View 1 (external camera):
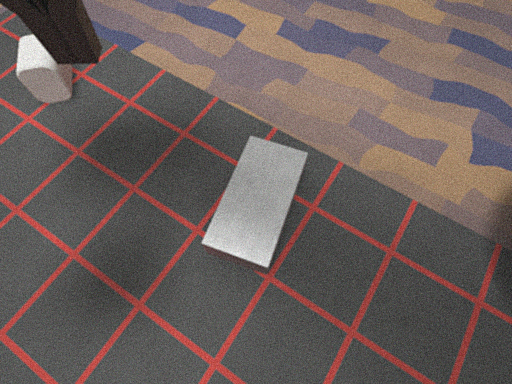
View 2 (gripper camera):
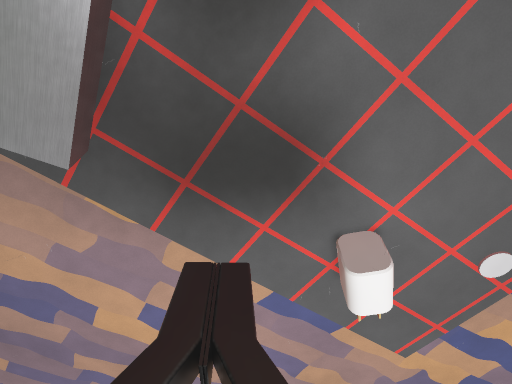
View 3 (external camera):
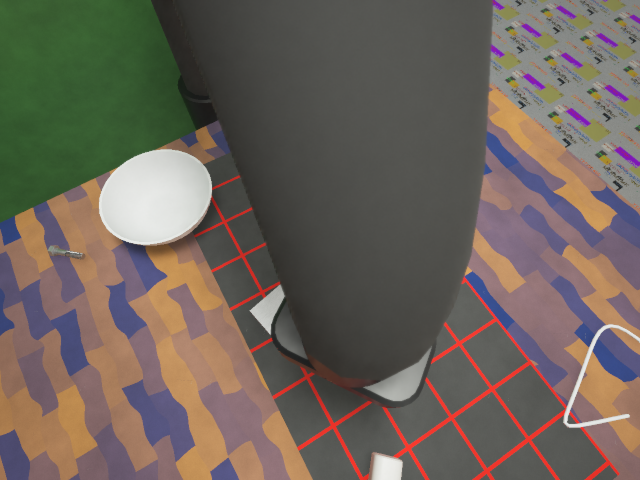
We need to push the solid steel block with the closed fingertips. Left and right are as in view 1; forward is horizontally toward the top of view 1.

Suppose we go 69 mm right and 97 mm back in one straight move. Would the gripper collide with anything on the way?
No
